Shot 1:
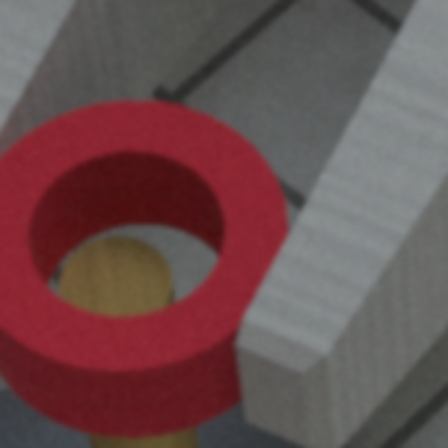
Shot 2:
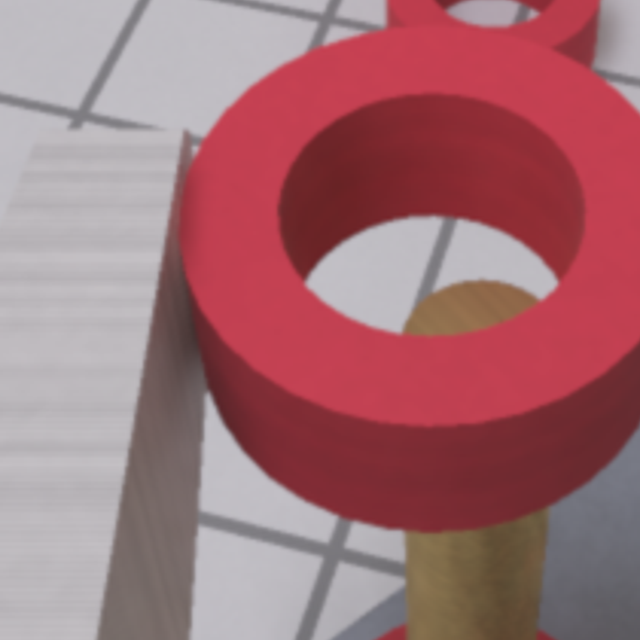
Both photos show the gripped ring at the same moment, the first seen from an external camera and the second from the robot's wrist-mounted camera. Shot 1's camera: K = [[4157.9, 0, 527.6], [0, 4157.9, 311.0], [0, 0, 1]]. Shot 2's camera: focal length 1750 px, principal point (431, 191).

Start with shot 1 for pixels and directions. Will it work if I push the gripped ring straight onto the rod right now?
Not yet. Shift the gripped ring 2.3 mm away from the viewer. Then guide it straight on.
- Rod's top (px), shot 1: (115, 283)
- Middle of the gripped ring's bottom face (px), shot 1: (138, 304)
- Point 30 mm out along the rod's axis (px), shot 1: (71, 40)
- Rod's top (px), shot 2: (482, 347)
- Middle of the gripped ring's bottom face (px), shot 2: (431, 328)
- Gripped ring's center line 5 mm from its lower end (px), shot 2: (431, 267)
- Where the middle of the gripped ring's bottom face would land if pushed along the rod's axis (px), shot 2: (431, 330)
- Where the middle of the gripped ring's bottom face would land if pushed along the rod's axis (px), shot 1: (139, 306)
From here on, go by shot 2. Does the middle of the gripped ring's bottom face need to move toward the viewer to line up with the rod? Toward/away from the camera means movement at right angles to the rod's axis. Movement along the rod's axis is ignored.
Yes
